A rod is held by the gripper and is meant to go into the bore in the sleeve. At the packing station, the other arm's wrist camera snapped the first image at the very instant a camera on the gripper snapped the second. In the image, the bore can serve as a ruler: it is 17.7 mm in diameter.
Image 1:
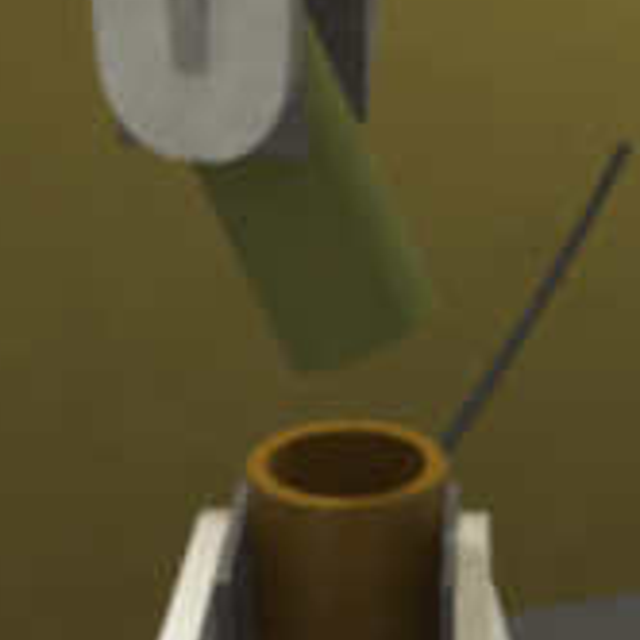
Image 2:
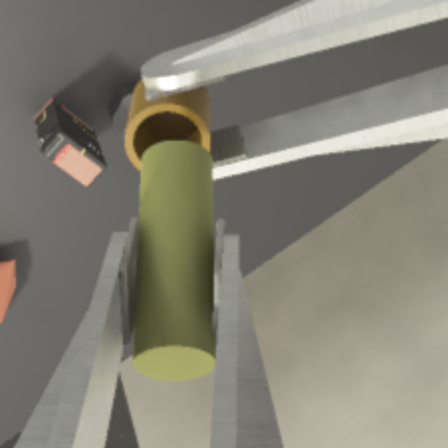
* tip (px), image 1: (364, 336)
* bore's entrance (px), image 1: (346, 462)
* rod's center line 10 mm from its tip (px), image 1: (323, 250)
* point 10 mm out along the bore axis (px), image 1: (345, 378)
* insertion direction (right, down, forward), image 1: [-0.01, 0.91, 0.41]
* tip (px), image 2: (177, 162)
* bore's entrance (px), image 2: (167, 142)
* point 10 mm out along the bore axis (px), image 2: (166, 161)
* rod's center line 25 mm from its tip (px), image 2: (175, 253)
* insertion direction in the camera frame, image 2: [-0.02, -0.47, 0.88]
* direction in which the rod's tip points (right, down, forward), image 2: [-0.02, -0.80, 0.60]
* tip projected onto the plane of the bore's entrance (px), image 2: (179, 131)
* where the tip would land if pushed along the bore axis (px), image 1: (366, 477)

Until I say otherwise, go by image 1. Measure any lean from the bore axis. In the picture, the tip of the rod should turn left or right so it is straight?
left

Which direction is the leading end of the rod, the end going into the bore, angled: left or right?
right

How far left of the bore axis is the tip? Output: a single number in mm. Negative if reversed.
-2.1

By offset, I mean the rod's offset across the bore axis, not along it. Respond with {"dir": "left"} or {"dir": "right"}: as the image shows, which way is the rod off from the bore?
{"dir": "right"}

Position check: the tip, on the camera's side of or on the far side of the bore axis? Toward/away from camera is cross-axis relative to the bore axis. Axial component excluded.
camera's side

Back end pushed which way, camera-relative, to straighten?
Toward the camera.

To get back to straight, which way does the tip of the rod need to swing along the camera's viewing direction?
Away from the camera

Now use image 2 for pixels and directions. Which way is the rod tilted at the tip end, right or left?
Left
